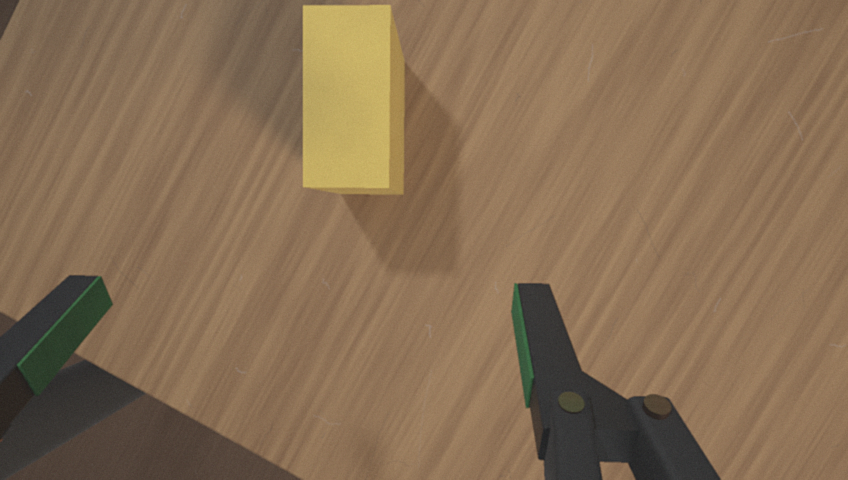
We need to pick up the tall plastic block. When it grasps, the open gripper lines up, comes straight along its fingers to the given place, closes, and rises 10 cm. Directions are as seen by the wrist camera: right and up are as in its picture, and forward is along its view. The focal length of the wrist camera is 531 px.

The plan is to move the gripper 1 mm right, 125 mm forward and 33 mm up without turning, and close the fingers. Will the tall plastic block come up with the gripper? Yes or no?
No

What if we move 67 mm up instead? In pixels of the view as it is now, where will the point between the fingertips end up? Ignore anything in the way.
(307, 25)

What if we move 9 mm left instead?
(273, 293)

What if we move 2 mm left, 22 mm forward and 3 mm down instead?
(316, 296)

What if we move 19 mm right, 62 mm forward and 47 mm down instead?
(395, 404)
